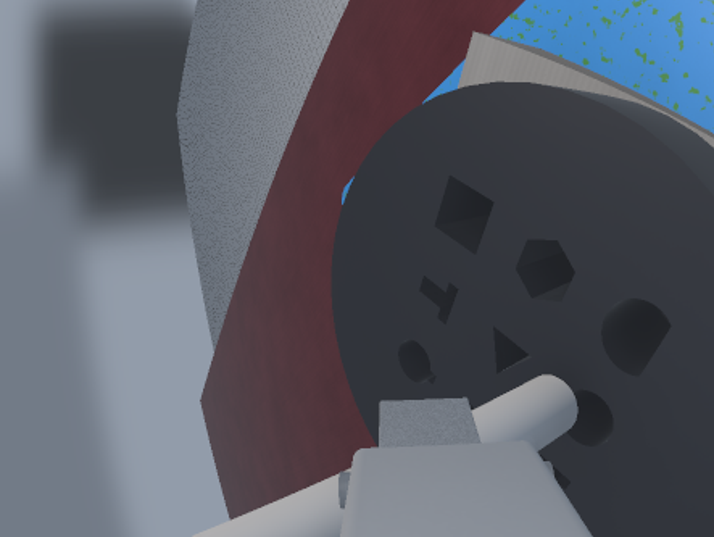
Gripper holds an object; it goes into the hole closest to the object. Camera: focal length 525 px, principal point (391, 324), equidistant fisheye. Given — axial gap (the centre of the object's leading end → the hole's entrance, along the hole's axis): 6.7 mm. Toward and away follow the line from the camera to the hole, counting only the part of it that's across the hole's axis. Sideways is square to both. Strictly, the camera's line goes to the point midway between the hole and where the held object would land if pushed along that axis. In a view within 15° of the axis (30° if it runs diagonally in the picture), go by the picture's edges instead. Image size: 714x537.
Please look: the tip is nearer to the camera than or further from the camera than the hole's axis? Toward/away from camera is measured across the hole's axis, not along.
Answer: Further

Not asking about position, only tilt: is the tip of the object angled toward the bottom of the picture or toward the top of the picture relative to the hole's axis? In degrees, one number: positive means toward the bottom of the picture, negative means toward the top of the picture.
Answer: 3

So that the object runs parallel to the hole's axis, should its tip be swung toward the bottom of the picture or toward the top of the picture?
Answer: Up

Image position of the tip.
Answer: (551, 404)

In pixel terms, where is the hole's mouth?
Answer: (586, 418)

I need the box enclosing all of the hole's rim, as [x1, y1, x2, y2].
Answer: [560, 389, 613, 446]

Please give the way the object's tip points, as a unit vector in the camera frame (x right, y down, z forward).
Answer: [0.76, -0.22, 0.61]

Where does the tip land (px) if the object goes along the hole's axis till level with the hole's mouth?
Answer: (563, 395)

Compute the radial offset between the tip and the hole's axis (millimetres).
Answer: 9.4 mm
